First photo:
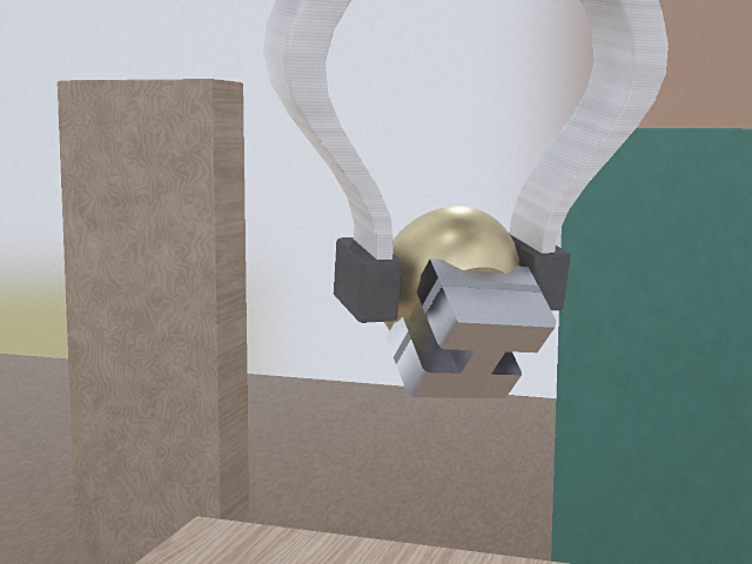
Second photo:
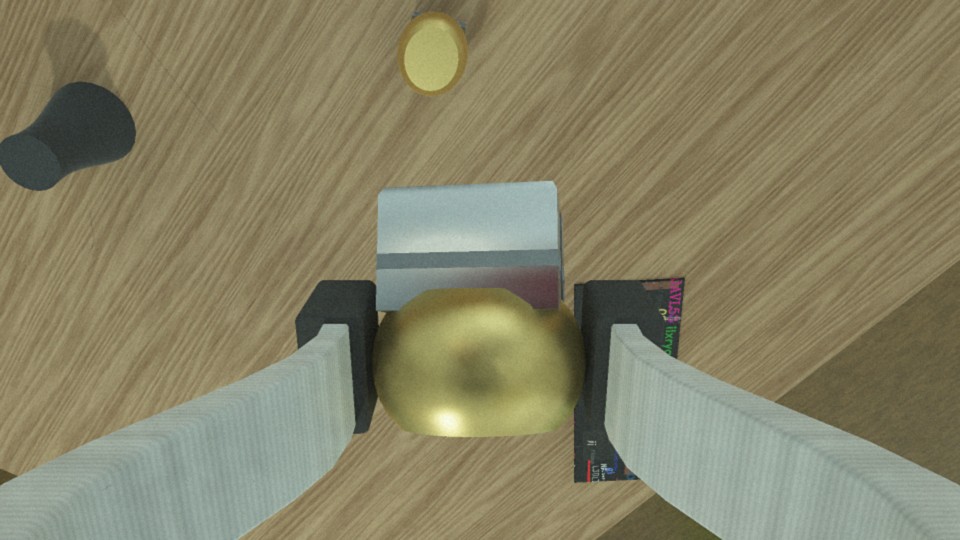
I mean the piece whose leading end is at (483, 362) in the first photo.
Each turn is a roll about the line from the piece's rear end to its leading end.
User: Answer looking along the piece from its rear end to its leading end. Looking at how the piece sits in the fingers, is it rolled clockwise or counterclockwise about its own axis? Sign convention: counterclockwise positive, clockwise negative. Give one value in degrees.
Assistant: +9
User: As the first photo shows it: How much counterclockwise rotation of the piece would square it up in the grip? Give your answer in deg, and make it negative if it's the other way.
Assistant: +9
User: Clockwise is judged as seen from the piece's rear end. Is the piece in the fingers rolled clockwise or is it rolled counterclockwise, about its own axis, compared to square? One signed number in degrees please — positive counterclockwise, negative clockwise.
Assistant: +9
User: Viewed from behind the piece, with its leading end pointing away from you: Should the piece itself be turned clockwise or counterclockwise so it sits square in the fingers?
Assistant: clockwise
